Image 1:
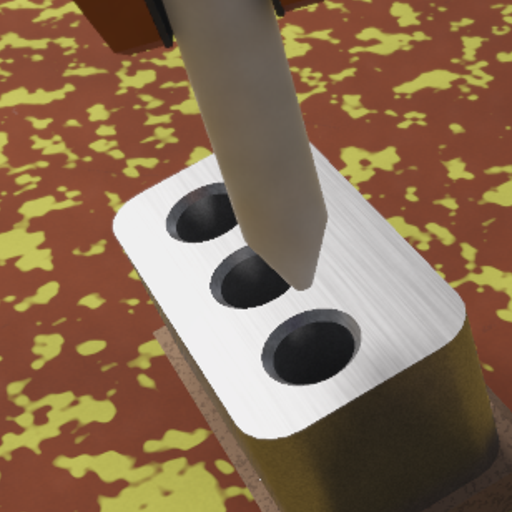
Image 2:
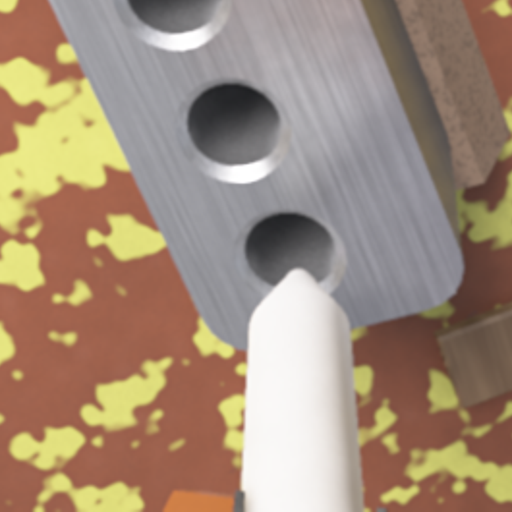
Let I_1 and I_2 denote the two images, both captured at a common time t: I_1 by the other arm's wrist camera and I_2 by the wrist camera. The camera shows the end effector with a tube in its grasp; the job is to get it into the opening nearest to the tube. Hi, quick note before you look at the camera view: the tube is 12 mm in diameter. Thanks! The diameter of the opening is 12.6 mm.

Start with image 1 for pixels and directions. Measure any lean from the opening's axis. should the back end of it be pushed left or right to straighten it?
left
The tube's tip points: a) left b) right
a
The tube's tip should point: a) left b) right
b
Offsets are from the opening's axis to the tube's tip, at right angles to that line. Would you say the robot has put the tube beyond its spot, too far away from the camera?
Yes
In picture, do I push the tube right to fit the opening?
No
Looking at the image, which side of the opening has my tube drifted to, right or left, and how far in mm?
Right, 2.4 mm
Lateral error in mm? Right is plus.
2.4 mm
